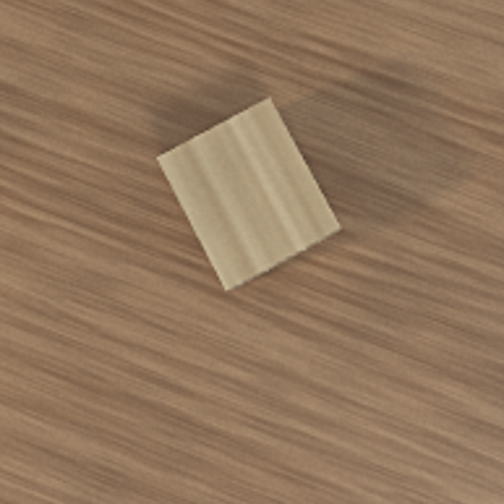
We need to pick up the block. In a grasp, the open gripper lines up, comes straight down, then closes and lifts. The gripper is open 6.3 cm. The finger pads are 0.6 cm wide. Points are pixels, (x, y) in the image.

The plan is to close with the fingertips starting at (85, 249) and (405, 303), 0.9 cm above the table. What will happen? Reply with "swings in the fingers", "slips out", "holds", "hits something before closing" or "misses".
slips out
